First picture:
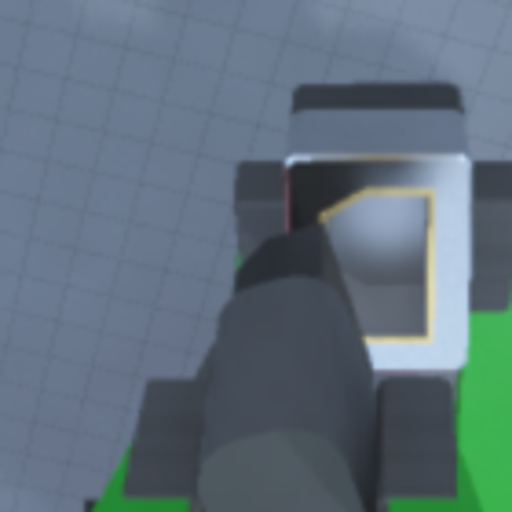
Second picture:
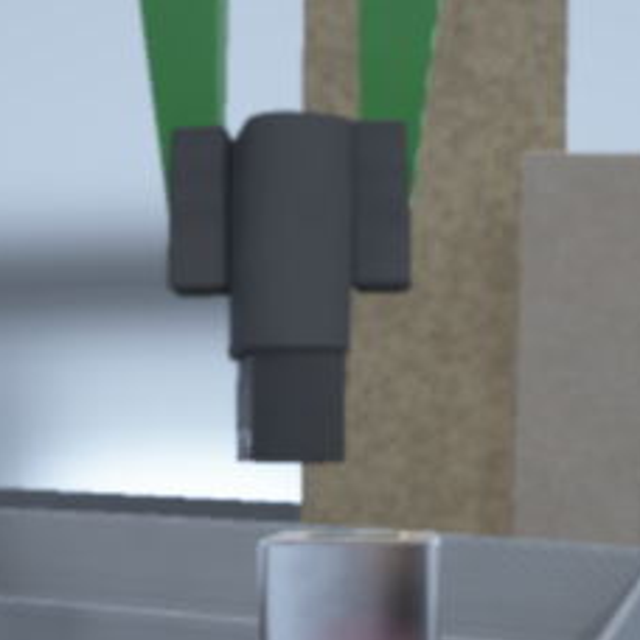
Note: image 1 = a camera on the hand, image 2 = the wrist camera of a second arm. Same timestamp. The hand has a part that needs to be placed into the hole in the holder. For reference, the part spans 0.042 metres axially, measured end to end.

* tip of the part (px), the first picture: x=301, y=304
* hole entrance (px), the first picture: x=378, y=267
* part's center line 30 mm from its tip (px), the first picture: x=294, y=455
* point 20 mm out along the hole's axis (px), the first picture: x=378, y=355
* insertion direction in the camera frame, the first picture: [0.03, -0.52, 0.86]
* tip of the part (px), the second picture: x=286, y=462
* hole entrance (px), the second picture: x=354, y=535
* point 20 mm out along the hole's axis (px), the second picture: x=353, y=372
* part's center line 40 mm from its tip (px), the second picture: x=291, y=145
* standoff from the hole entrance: 9.0 mm
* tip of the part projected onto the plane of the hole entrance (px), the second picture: x=286, y=535
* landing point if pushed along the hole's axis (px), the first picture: x=304, y=267
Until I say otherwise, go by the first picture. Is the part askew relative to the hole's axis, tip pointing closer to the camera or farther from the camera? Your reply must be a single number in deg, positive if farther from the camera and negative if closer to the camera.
0
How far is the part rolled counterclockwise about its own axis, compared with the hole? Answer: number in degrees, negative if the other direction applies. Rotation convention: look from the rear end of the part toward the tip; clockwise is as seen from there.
17
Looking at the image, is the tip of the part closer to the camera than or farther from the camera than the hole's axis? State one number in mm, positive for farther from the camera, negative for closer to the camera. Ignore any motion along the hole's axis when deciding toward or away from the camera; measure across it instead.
0.3
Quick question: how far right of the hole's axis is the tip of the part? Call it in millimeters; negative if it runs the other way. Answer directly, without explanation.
-8.3
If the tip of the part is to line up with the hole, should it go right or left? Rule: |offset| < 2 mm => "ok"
right
